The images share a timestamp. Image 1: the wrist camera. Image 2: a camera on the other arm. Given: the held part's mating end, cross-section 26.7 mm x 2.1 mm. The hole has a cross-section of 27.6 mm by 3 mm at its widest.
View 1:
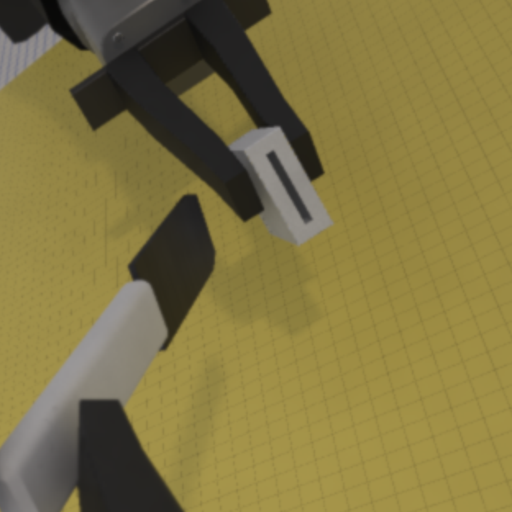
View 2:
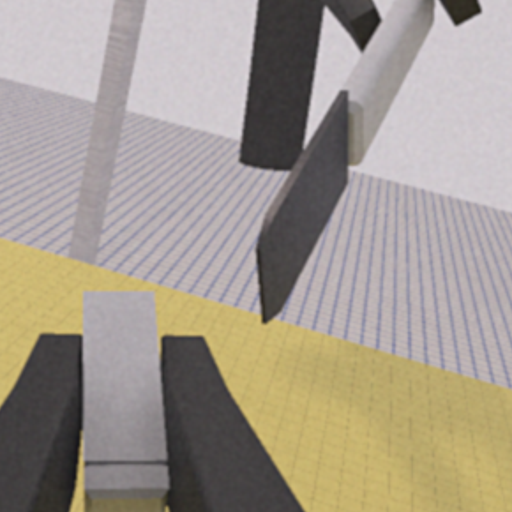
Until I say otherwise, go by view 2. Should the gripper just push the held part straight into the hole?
No. Swing the held part's tail end 27° to the left and 7° toward the viewer, pivoting on its tip. Roll it 14° anticlockwise, as seen from its tail end. Move the held part 31.7 mm to the left and 2.2 mm away from the viewer. Then guide it straight in.

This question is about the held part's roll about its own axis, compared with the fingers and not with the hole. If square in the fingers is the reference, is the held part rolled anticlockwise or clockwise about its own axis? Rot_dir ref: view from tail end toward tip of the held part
anticlockwise
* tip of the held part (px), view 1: (205, 223)
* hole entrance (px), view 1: (289, 187)
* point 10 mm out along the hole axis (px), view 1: (297, 189)
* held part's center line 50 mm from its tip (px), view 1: (160, 289)
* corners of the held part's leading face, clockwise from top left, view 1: (194, 194), (197, 194), (215, 251), (212, 252)
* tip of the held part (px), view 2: (260, 287)
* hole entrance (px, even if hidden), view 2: (115, 352)
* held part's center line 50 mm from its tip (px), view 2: (330, 163)
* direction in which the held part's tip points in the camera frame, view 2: [-0.43, 0.66, -0.62]
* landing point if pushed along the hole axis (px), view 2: (268, 329)
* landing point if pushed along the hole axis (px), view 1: (199, 220)

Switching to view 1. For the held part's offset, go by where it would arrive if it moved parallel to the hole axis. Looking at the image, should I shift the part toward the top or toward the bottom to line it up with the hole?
Shift it toward the top of the image.

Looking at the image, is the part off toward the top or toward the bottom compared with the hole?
It's off toward the bottom of the image.
